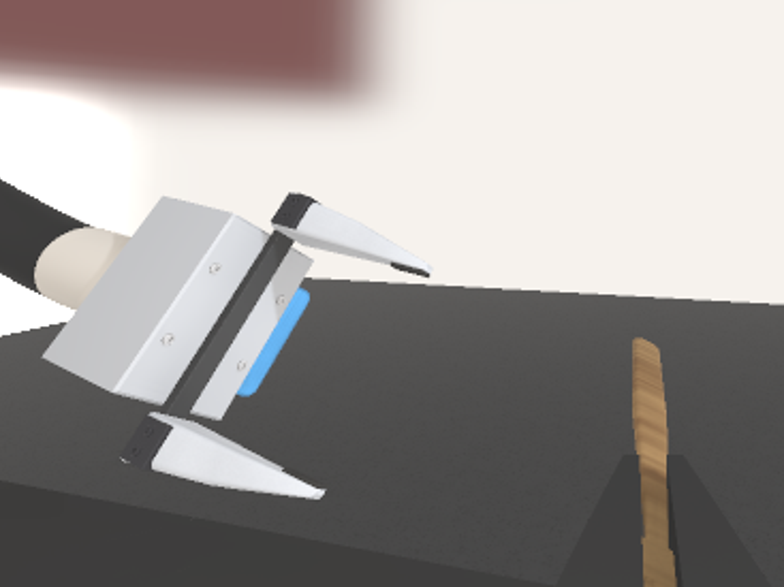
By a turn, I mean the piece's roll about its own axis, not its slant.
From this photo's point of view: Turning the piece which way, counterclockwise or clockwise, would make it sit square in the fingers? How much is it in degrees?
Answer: counterclockwise, 25 deg

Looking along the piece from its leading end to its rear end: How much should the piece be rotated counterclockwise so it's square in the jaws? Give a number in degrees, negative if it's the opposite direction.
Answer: -25

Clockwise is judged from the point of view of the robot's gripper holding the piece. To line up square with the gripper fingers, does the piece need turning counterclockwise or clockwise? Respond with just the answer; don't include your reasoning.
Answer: counterclockwise
